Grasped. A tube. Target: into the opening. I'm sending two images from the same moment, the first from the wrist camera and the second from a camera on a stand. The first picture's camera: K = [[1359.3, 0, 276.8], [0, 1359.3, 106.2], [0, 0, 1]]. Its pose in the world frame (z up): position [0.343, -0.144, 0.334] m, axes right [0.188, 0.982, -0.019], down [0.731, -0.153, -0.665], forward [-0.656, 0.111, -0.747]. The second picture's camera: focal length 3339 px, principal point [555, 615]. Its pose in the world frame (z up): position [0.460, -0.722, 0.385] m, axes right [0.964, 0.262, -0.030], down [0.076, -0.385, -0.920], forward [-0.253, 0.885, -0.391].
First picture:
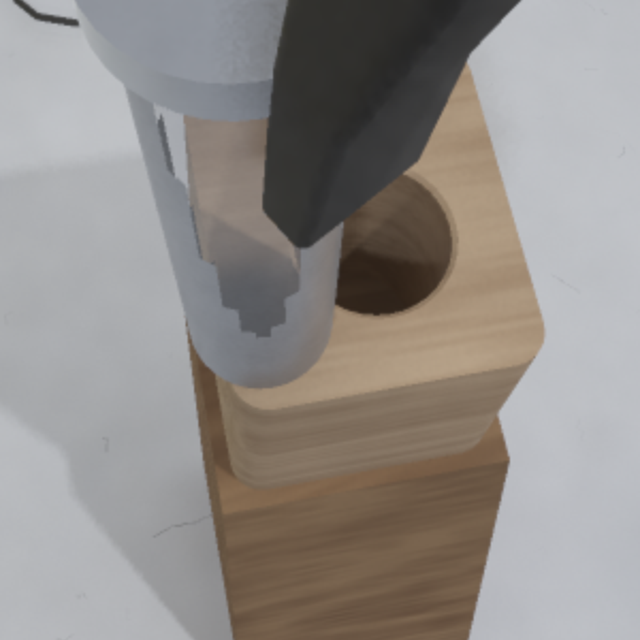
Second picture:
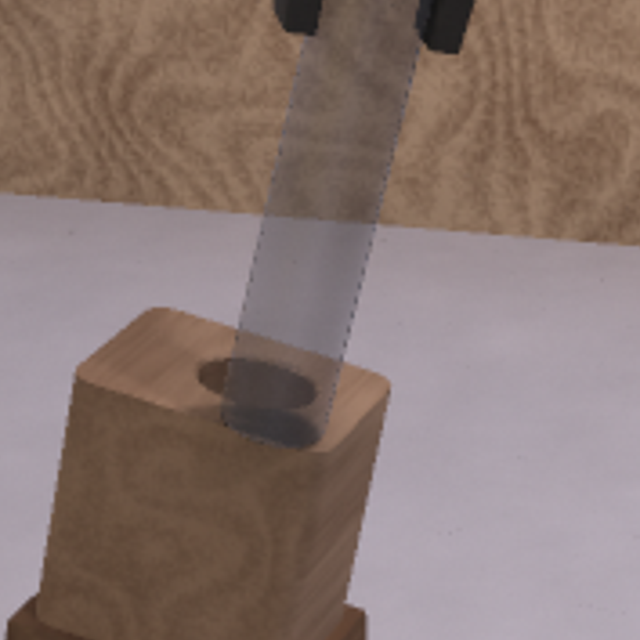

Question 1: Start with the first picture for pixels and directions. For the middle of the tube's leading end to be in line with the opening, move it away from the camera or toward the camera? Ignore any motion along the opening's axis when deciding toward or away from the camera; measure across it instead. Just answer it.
away
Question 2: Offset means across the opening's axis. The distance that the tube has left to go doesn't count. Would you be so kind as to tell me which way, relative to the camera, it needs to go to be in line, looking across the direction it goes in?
Away from the camera
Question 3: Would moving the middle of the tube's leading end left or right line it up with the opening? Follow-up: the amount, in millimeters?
15.1 mm right
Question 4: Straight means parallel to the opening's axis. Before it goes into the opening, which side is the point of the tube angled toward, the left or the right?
It's angled toward the right.
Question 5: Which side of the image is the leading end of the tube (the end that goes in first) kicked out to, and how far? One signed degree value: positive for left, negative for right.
-2°
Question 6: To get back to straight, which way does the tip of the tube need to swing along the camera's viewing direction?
Toward the camera
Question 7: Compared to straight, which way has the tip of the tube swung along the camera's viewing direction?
Away from the camera
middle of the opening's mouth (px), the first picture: [373, 237]
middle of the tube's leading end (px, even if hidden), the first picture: [260, 318]
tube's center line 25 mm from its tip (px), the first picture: [256, 268]
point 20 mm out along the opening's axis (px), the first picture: [386, 184]
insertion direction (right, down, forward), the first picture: [-0.03, 0.46, 0.89]
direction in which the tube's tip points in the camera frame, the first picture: [0.01, 0.41, 0.91]
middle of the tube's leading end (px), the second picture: [271, 423]
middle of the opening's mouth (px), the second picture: [257, 380]
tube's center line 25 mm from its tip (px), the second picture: [297, 314]
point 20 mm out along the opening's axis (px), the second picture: [274, 292]
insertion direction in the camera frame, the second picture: [-0.21, 0.87, 0.44]
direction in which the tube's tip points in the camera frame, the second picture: [-0.25, 0.84, 0.49]
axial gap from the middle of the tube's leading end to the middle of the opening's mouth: 0.8 mm
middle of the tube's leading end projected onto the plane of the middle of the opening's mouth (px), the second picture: [271, 427]
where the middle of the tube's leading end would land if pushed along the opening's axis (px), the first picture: [260, 320]
